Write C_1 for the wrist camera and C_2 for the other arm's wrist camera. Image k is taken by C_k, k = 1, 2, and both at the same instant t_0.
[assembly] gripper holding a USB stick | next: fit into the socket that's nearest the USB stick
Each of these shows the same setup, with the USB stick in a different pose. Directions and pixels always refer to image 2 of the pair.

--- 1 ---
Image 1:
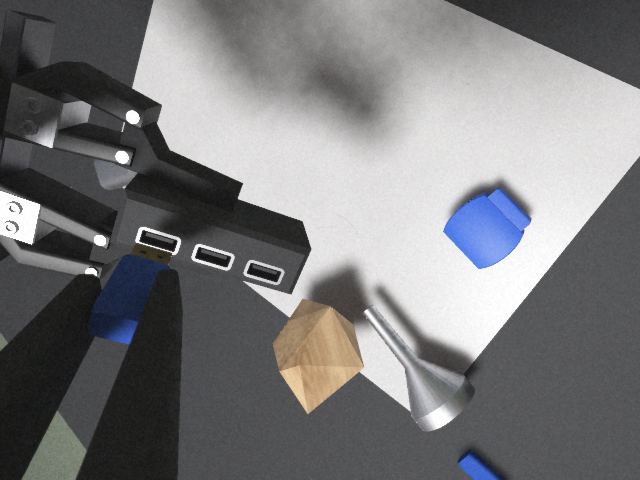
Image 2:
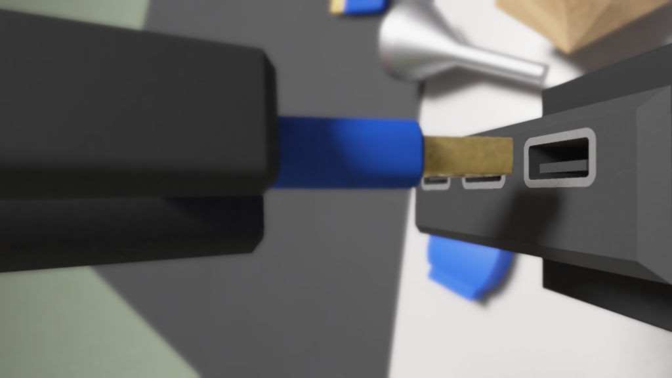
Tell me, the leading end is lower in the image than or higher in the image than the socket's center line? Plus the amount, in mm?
0 mm

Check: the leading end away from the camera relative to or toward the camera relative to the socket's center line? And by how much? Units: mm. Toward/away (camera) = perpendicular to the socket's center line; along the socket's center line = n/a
0 mm

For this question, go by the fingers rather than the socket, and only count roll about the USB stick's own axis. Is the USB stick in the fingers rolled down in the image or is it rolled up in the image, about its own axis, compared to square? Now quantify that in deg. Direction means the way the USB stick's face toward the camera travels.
down, 22.1 deg

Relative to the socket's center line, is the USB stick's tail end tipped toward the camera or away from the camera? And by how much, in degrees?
0.0 deg

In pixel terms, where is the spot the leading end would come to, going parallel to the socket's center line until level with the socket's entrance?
(556, 161)

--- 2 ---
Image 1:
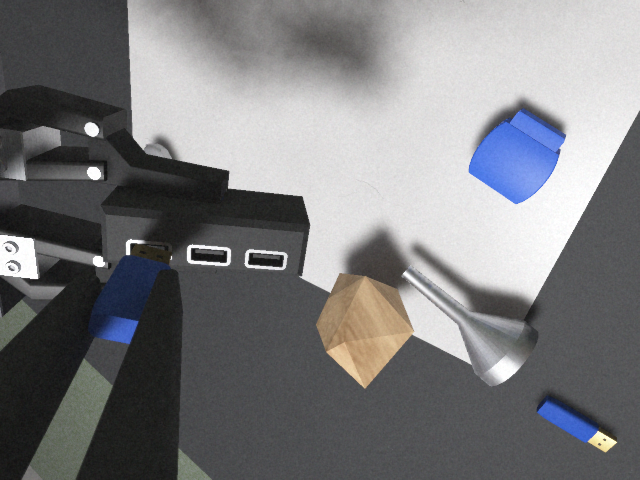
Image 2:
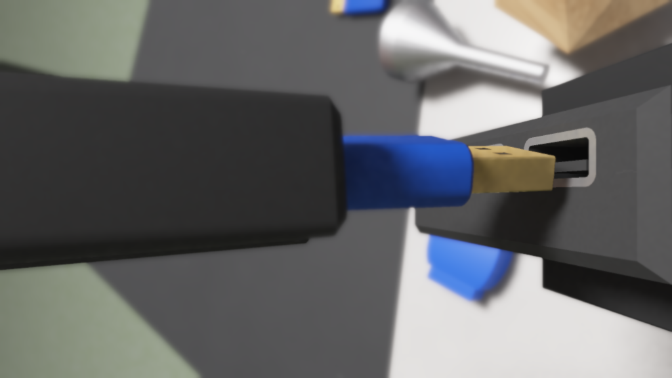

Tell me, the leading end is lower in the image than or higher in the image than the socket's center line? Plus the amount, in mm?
lower, 1 mm

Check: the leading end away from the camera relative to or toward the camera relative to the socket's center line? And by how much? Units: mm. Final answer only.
away, 2 mm

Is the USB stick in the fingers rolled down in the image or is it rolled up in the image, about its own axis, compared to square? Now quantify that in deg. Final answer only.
down, 19.6 deg

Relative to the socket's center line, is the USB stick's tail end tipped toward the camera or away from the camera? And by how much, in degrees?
away, 0.9 deg

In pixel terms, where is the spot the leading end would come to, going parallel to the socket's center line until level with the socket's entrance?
(547, 167)

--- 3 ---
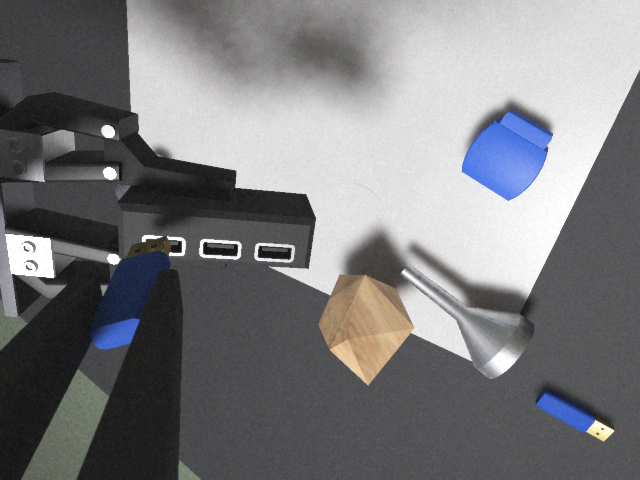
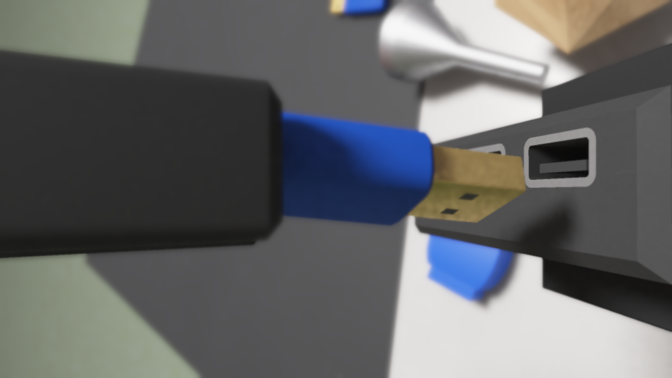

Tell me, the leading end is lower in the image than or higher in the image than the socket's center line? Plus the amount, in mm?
lower, 4 mm

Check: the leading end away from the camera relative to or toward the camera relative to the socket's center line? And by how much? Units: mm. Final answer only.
toward, 2 mm

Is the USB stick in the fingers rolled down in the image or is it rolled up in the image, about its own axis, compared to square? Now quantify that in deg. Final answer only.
up, 14.1 deg

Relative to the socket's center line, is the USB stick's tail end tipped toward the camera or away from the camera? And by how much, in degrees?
away, 0.9 deg

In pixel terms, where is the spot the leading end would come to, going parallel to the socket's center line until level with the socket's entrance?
(567, 192)

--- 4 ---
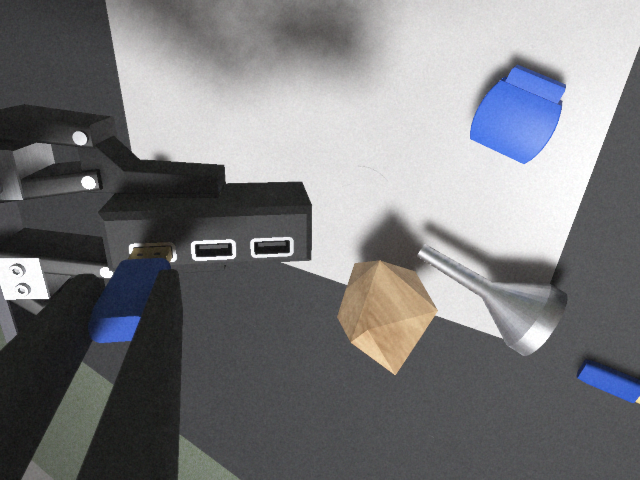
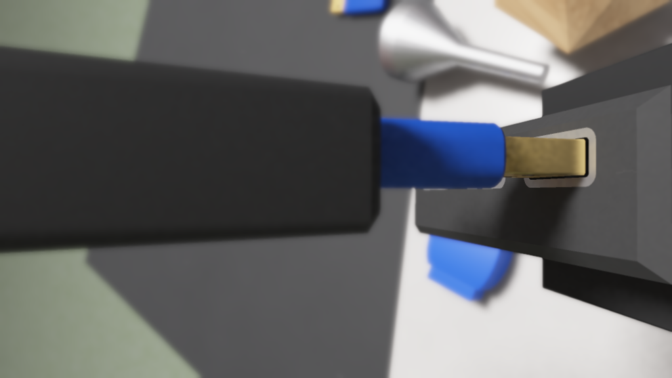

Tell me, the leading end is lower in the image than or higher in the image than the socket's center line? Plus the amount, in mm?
0 mm

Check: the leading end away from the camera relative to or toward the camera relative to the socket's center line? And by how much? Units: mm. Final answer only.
0 mm

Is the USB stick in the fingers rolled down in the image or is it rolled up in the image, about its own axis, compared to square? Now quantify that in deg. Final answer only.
0.0 deg

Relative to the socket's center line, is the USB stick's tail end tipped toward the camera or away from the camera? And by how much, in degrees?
0.0 deg

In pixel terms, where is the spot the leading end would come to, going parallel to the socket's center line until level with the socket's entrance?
(556, 160)

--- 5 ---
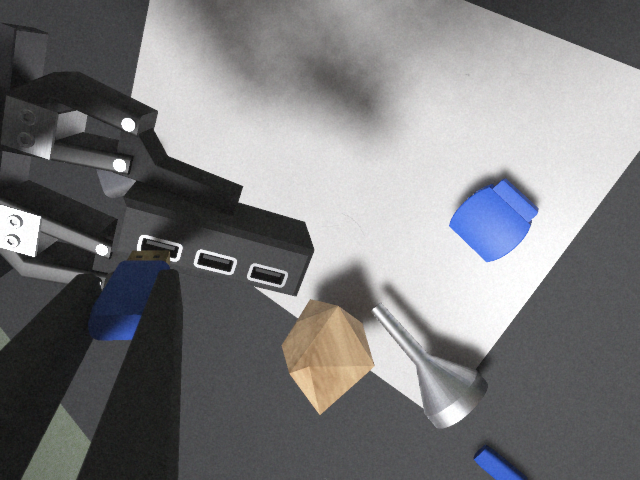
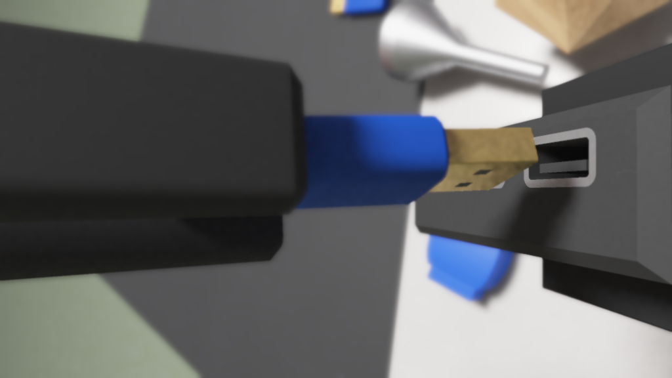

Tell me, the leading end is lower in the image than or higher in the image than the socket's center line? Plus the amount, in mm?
0 mm

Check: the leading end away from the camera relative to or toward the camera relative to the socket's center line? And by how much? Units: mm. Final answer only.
toward, 1 mm

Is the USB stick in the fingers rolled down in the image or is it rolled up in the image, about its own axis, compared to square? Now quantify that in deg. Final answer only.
down, 3.7 deg

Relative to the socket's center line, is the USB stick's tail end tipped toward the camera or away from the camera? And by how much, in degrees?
0.0 deg

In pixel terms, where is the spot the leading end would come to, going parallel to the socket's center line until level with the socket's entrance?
(563, 162)

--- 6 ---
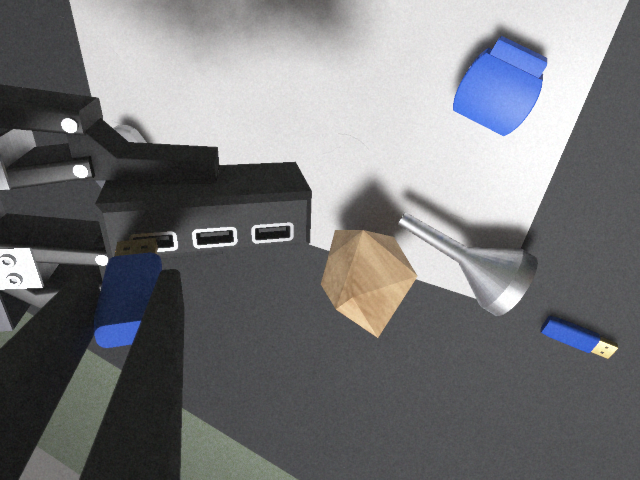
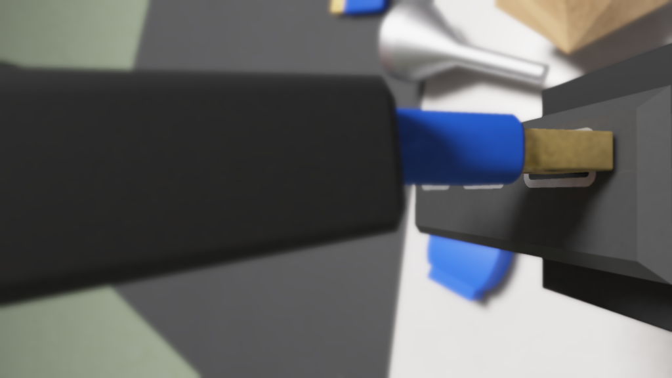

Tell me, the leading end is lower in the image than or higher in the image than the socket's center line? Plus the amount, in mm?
higher, 1 mm

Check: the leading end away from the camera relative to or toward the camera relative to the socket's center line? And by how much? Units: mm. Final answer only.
toward, 5 mm

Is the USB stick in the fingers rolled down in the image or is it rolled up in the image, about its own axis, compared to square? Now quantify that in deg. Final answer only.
down, 0.3 deg

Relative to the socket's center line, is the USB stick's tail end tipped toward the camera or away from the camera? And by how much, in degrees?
away, 2.3 deg

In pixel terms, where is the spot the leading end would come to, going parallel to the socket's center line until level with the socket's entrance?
(582, 154)
